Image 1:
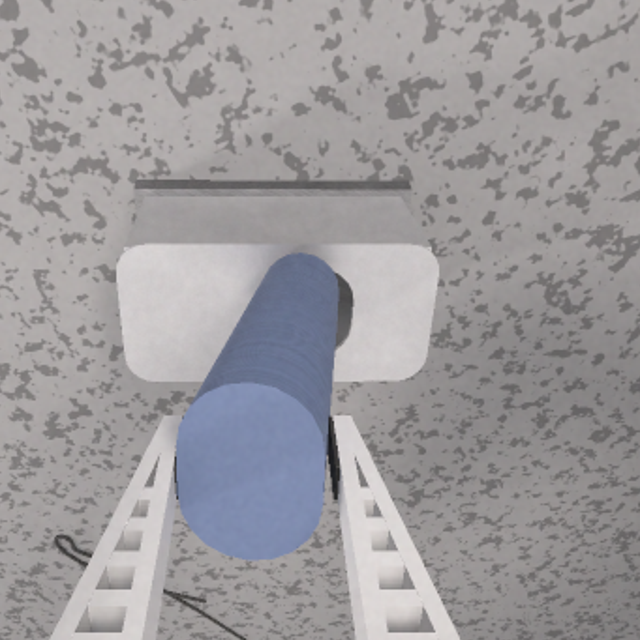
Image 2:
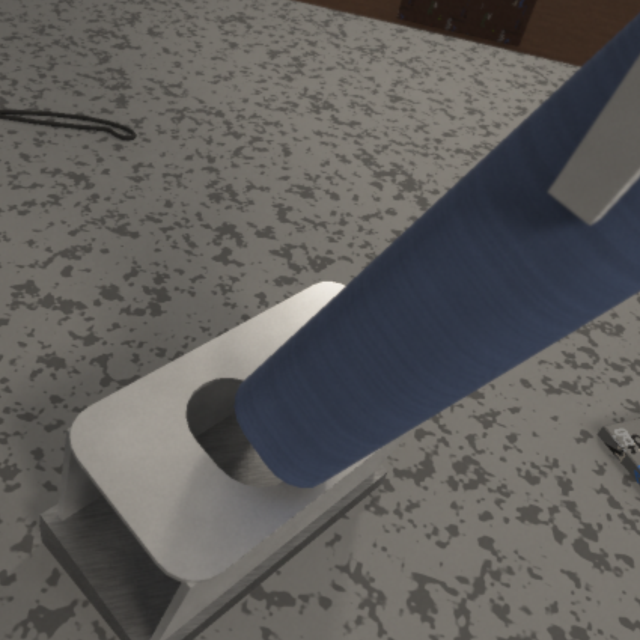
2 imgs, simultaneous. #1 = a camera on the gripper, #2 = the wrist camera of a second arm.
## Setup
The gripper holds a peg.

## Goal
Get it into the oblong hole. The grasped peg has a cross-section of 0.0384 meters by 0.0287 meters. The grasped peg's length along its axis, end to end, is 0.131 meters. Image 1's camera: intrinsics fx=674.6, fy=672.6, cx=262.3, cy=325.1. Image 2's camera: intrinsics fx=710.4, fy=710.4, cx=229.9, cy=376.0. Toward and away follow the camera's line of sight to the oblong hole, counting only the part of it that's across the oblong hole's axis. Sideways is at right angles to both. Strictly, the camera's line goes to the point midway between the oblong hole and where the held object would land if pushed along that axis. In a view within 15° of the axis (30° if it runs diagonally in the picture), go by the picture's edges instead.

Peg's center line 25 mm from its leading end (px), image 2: [335, 391]
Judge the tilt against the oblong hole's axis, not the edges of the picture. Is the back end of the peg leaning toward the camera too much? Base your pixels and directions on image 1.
Yes
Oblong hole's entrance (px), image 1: [314, 314]
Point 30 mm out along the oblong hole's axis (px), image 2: [272, 374]
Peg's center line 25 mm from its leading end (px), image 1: [294, 321]
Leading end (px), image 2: [286, 428]
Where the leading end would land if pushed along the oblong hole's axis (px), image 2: [278, 441]
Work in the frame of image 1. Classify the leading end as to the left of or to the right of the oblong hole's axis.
Left
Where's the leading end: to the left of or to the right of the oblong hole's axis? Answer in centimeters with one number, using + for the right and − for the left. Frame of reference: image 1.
-0.48
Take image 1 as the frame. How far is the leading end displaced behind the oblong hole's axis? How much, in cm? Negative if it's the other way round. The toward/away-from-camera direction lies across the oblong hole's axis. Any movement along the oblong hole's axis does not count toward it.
-0.99
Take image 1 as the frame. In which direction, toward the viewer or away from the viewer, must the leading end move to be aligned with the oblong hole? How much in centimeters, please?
Away, 0.99 cm
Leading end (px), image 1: [299, 302]
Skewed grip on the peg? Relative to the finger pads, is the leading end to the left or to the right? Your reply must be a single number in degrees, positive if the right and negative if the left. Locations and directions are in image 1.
7
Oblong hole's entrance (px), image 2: [244, 429]
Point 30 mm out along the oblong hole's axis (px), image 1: [321, 354]
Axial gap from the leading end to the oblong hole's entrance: 0.75 cm
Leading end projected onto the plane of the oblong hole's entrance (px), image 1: [298, 294]
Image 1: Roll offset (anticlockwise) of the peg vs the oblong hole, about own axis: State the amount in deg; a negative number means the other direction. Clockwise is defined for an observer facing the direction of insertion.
0
